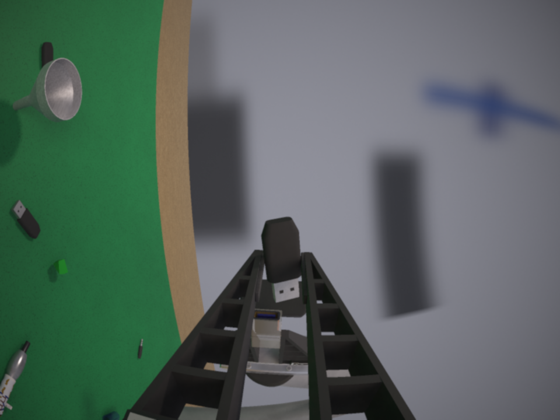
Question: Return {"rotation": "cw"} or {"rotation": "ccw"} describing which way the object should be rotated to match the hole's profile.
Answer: {"rotation": "cw"}
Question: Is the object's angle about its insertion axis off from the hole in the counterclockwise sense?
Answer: Yes.
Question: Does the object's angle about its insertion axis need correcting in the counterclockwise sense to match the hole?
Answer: No.
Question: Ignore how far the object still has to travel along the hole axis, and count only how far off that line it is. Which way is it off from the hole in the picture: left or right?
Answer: Right
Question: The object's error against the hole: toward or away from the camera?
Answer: Toward
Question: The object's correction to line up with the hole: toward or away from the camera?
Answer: Away
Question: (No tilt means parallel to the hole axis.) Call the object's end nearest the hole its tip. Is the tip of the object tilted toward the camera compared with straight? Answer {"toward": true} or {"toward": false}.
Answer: {"toward": true}
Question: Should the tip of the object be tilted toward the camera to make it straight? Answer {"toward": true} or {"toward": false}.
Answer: {"toward": false}
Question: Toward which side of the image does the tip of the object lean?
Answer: Right
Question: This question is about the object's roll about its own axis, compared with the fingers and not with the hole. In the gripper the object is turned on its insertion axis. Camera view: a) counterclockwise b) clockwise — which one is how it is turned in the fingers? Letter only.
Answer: a
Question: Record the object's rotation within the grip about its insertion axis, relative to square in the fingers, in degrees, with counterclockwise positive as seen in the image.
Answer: +18°
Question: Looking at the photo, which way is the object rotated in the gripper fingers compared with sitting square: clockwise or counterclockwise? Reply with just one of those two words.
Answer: counterclockwise
